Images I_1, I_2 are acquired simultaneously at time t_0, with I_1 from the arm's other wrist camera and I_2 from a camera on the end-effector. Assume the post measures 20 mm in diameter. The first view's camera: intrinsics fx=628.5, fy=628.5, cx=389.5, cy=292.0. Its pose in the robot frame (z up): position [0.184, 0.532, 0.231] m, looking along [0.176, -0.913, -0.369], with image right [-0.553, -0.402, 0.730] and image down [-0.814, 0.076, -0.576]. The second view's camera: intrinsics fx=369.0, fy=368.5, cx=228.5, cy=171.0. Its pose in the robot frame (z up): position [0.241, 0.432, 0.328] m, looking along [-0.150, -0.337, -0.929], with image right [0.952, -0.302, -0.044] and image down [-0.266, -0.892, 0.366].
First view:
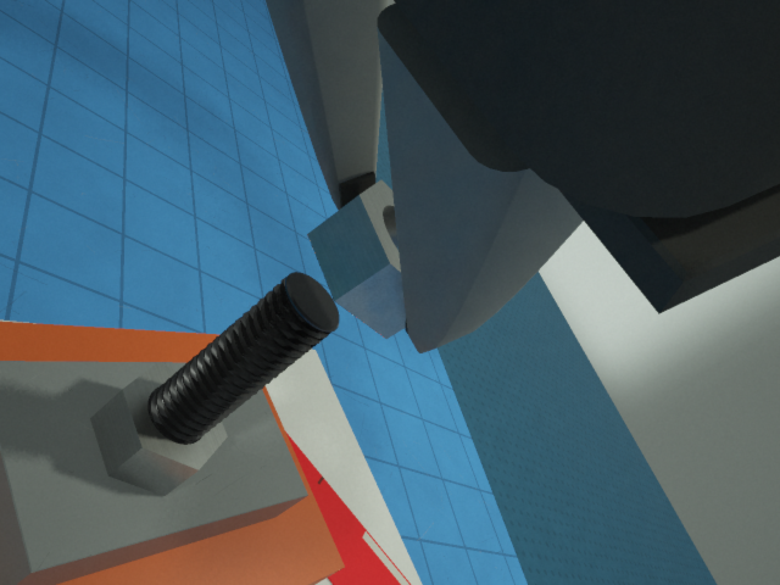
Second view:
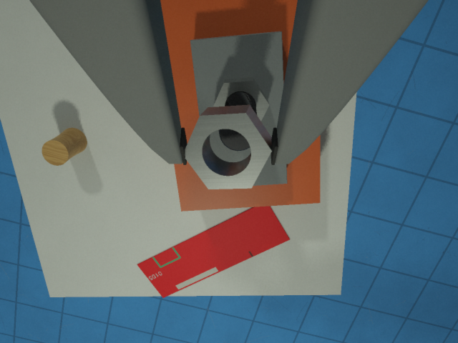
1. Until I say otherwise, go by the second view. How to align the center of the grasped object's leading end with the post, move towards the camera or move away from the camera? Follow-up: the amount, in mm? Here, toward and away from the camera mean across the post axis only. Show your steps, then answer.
The second view: leading end at (231, 141), post at (238, 132)
The first view: leading end at (358, 275), post at (315, 299)
Let g be the gap along the axis, d the offset away from the second view's camera, and s the offset to the right in the second view
s ≈ -2.7 mm
In the second view it looks 4.1 mm out along the axis: 0.27 g + 0.96 d + 0.03 s = 4.1
In the first view it looks 12.4 mm out along the axis: 0.89 g + 0.36 d + 0.28 s = 12.4
Solving: g = 14.7 mm, d = 0.2 mm
Answer: Towards, 0.2 mm
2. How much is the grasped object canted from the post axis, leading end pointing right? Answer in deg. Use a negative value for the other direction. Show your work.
Leading end at (231, 141)
10 mm back along its center line: (228, 147)
If it were straight, that would be at (231, 148)
The difference has a component of 2.3 px left
At about 2.35 px/mm, that's 2.3 / 2.35 = 1.0 mm
Its rear end leans asin(1.0 / 10) = 6° that way, so its leading end points right
Answer: 6
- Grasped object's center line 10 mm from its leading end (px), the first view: (388, 255)
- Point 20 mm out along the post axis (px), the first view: (368, 255)
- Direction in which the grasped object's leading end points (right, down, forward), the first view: [-0.76, 0.50, 0.41]
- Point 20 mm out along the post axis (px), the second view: (237, 144)
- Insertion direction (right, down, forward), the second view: [0.04, -0.37, 0.93]
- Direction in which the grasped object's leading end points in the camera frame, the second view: [0.14, -0.36, 0.92]
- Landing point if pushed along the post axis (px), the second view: (233, 132)
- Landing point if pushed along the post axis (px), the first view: (318, 308)
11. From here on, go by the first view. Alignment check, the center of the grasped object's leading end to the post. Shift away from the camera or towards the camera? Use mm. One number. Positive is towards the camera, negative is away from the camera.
-1.4
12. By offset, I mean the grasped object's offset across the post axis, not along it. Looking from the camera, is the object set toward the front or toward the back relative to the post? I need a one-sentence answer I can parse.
It is set toward the front.
